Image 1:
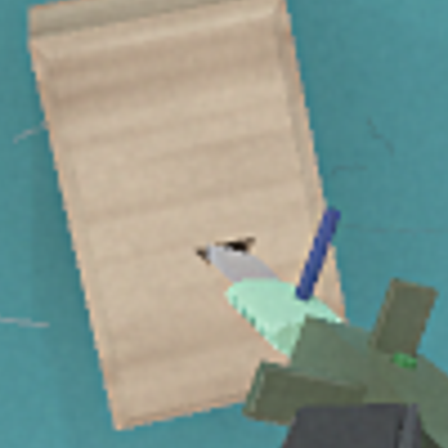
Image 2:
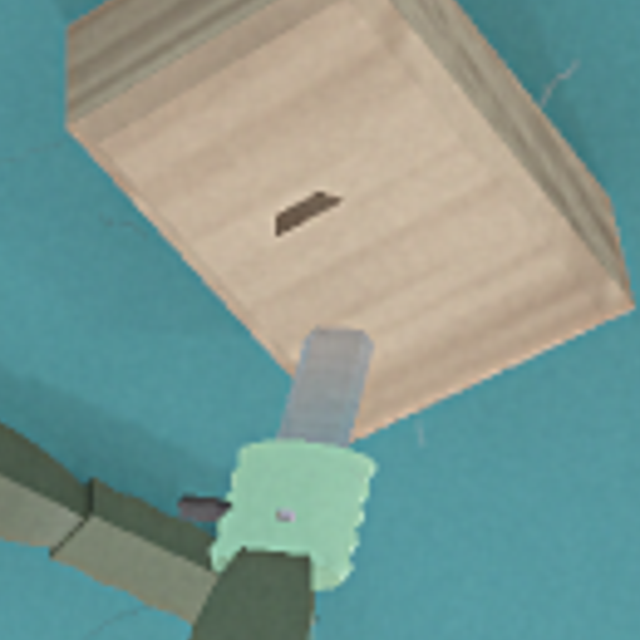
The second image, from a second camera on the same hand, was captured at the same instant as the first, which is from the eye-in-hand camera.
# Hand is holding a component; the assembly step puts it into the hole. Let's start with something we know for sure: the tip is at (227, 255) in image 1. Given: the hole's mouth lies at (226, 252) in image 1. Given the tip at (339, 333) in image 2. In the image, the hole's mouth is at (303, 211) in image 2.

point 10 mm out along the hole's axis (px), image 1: (235, 290)
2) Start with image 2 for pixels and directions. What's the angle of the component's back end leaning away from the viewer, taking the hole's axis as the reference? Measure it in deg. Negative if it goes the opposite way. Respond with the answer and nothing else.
+4
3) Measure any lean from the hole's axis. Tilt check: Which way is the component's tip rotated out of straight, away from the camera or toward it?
The tip is rotated 4° toward the camera.
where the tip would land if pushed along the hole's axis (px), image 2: (330, 241)
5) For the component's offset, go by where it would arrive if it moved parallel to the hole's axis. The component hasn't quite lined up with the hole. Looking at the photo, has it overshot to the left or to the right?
It has overshot to the right.
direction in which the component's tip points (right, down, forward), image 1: [-0.46, -0.23, 0.86]
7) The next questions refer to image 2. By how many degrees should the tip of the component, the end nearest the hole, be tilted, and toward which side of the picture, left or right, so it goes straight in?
14° to the left
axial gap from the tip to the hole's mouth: 10.6 mm
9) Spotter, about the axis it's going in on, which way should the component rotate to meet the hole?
Counterclockwise
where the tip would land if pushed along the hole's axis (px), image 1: (218, 216)
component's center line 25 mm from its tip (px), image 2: (268, 602)
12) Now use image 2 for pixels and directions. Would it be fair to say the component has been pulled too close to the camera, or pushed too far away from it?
pushed
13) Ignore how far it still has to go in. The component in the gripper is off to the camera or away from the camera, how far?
Away from the camera, 3.1 mm.
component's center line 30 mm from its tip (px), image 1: (358, 381)
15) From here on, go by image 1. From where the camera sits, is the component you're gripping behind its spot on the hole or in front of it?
In front
